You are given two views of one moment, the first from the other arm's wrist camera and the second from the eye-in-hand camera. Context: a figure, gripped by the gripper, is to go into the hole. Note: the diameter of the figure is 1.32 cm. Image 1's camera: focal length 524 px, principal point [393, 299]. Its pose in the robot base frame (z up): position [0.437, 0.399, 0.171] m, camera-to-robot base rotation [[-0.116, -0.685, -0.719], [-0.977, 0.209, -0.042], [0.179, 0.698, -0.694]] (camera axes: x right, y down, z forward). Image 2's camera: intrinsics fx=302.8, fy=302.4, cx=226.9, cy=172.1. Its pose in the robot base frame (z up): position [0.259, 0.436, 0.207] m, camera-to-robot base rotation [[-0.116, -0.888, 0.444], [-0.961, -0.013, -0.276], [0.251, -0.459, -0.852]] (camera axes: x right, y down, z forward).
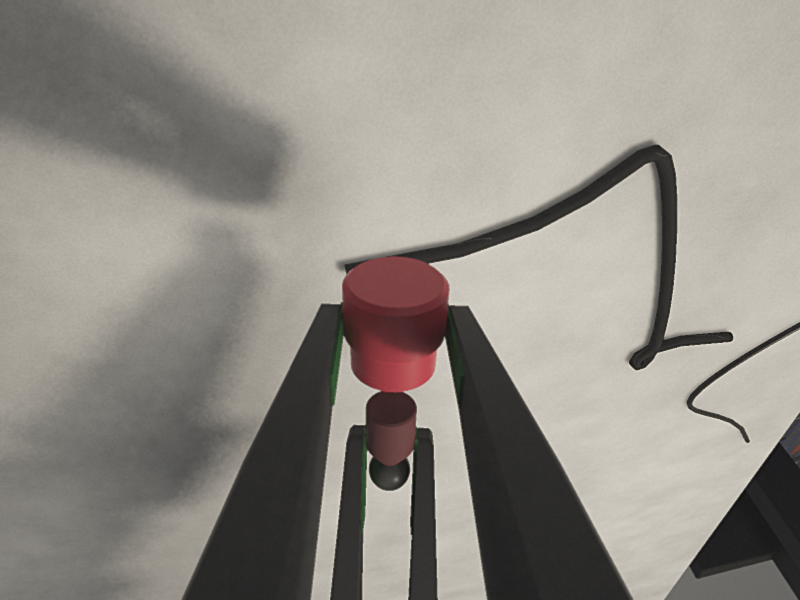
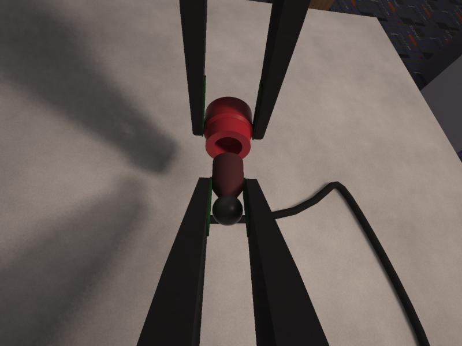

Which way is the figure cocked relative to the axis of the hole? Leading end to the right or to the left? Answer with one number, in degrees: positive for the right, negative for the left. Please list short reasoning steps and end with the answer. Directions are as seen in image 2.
Leading end at [227, 161]
30 mm back along its center line: [227, 222]
If it were straight, that would be at [227, 222]
The difference has a component of 0.2 px to the right
At about 2.69 px/mm, that's 0.2 / 2.69 = 0.1 mm
Its back end leans asin(0.1 / 30) = 0° that way
So: 0
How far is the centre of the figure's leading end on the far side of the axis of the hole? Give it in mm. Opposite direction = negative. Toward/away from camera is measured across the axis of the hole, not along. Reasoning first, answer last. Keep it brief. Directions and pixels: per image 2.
Image 2: leading end at [227, 161], hole at [228, 147]
Image 1: leading end at [391, 406], hole at [393, 362]
Let g be the gap along the axis, d the offset away from image 2's camera, and s the offset to the right in image 2
s ≈ 0.1 mm
In image 2 it looks 6.3 mm out along the axis: 0.71 g + 0.7 d = 6.3
In image 1 it looks 11.2 mm out along the axis: 0.76 g - 0.65 d + 0.03 s = 11.2
Solving: g = 12.0 mm, d = -3.2 mm
So: -3.2
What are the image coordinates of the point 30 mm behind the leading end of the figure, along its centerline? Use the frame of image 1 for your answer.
[389, 480]
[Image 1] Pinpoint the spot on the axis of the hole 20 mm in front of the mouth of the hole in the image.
[391, 418]
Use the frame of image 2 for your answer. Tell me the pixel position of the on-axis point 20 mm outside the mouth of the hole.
[227, 181]
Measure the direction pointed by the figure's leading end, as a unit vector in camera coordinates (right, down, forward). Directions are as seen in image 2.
[0.01, -0.77, 0.64]
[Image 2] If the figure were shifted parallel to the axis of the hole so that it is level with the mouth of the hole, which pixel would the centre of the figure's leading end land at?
[228, 142]
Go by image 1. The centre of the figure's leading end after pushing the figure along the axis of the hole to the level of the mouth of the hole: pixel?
[392, 370]
